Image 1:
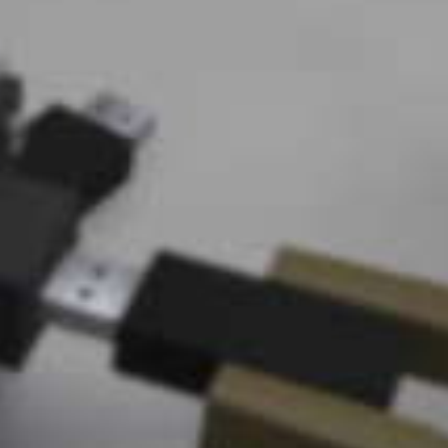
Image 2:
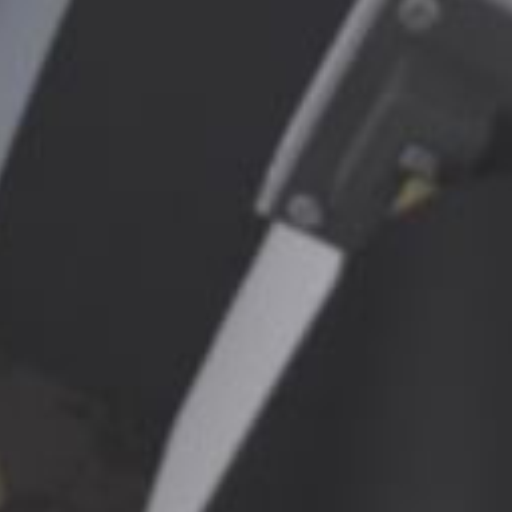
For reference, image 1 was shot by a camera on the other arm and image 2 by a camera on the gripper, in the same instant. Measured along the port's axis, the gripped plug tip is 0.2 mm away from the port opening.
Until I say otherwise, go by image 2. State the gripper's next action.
It's lined up and straight, so slide it straight in.
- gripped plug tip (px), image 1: [52, 284]
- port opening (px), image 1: [51, 283]
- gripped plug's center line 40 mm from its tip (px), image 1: [327, 366]
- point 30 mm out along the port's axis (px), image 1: [256, 344]
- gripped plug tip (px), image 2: [406, 177]
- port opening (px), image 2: [406, 176]
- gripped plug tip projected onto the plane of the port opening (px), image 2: [406, 176]
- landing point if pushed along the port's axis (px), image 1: [51, 284]
